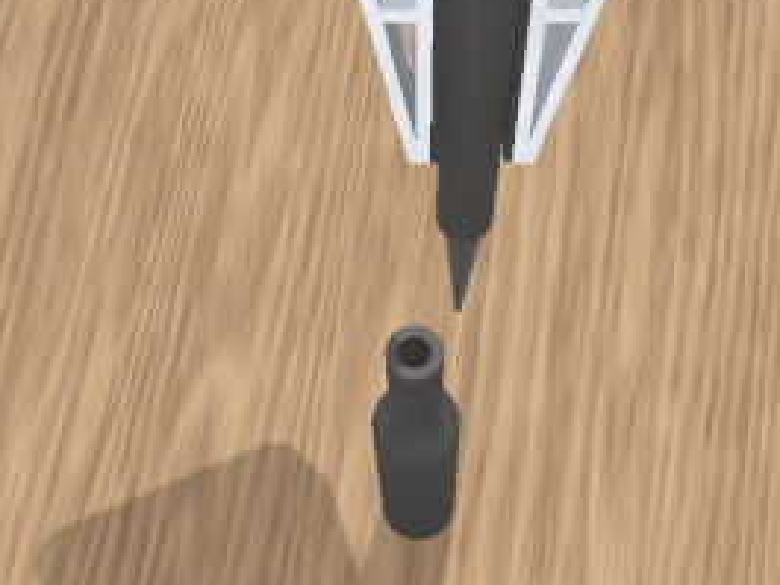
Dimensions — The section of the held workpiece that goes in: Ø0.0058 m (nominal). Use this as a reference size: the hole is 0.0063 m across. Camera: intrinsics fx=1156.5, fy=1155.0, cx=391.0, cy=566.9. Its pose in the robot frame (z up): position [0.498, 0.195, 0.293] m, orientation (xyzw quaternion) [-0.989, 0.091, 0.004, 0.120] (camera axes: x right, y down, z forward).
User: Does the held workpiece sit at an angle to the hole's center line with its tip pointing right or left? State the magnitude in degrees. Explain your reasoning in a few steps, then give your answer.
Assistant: Tip at (457, 308)
50 mm back along its center line: (472, 114)
If it were straight, that would be at (469, 112)
The difference has a component of 2.7 px right
At about 8.67 px/mm, that's 2.7 / 8.67 = 0.3 mm
Its top leans asin(0.3 / 50) = 0° that way
Final answer: 0°

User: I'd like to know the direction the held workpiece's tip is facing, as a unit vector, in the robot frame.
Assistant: [0.00, 0.01, -1.00]

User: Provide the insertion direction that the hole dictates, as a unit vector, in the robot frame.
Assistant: [0.00, 0.00, -1.00]

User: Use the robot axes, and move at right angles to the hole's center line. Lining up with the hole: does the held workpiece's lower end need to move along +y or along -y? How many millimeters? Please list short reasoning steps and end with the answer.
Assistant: Move right ≈ -7.2 mm, along [0.98, -0.20, 0.00]
Move farther from the camera ≈ 5.4 mm, along [0.20, 0.98, 0.00]
y: -7.2 × -0.2 + 5.4 × 0.98 = 6.7 mm
Final answer: 6.7 mm +y

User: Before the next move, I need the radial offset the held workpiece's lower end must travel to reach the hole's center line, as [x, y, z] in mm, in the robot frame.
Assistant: [-6.0, 6.8, 0.0]

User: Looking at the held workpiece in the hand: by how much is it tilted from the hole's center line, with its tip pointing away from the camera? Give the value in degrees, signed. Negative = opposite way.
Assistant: 0

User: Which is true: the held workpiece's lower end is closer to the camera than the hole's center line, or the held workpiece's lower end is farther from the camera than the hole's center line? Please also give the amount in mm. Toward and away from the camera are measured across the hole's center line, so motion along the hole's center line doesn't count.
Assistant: 5.4 mm closer

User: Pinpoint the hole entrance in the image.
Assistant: (414, 352)

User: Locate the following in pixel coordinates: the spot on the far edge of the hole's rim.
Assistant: (414, 336)

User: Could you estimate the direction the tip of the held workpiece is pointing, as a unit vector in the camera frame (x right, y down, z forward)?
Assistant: [0.02, 0.23, 0.97]

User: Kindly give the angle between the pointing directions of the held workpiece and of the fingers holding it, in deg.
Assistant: 7

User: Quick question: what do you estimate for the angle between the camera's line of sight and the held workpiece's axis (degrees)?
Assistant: 26

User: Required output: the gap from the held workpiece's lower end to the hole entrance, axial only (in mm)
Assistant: 28.9

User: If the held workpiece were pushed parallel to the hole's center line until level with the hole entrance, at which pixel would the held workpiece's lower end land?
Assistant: (453, 380)

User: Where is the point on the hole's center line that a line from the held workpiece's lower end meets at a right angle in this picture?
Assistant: (412, 276)

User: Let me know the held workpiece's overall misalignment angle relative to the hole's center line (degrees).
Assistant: 1
